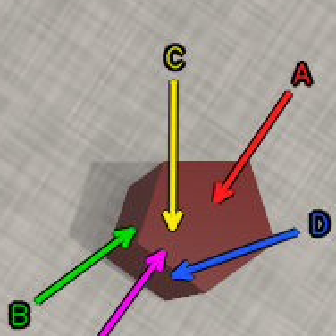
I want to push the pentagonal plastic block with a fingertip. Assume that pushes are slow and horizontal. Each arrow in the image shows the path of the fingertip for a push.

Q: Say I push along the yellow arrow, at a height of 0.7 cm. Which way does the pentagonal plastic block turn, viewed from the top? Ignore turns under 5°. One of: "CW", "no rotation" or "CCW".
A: no rotation
